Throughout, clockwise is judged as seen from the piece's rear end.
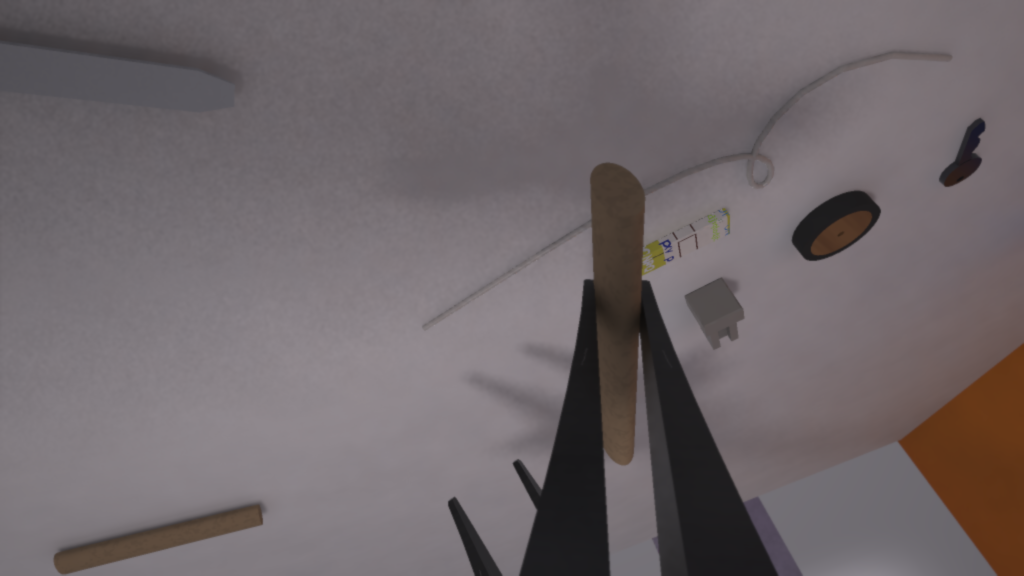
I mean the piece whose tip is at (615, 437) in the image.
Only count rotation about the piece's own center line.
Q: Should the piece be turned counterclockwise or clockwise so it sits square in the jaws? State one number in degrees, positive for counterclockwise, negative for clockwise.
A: -14

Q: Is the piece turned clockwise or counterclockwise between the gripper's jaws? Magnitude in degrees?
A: 14 deg counterclockwise
